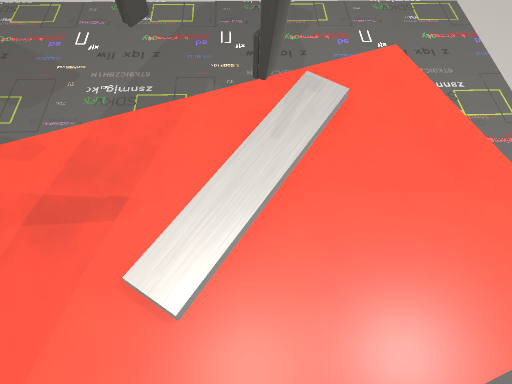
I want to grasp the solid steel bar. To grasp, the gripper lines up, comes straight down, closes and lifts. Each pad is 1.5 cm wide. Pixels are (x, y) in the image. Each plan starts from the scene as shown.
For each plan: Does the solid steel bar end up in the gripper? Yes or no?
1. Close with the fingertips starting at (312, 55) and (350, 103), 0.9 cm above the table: No
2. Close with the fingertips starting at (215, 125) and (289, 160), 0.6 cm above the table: No
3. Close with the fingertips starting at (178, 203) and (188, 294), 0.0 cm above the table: No
